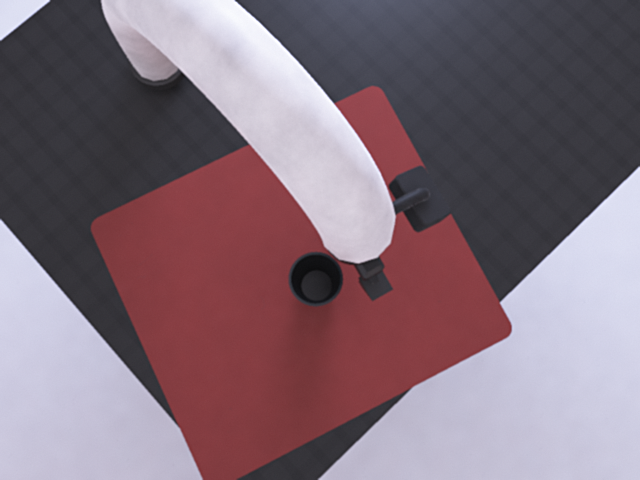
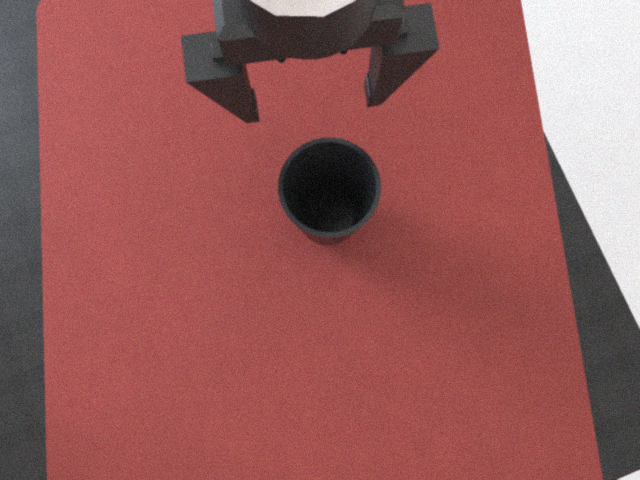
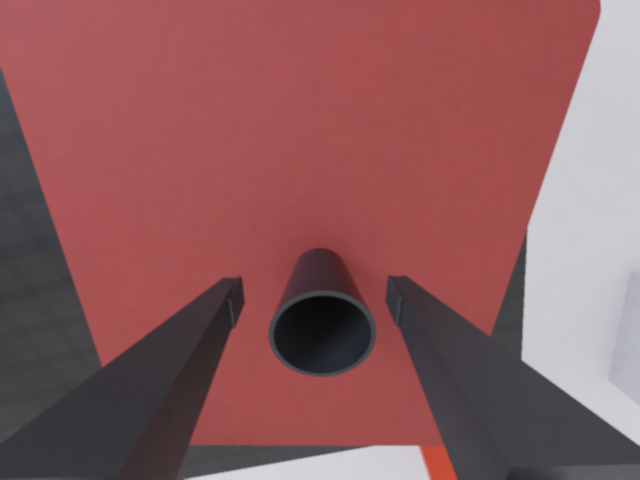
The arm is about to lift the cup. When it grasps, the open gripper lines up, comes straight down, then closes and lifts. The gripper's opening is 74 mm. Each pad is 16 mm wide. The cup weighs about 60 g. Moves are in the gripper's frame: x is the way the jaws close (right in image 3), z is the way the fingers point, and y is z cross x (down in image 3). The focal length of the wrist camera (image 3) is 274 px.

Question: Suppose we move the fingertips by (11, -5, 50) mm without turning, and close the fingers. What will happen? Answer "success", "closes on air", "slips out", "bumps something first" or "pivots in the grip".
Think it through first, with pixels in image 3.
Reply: Open fingertips: (277, 243) and (385, 242)
Their height above the table: 65 mm
Way in: clear.
Between the pads: nothing. They close 13 mm to the side of it.
Answer: closes on air

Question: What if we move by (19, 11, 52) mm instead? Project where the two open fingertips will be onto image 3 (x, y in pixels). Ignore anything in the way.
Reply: (289, 263) and (393, 262)

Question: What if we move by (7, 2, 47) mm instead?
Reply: (271, 254) and (380, 253)
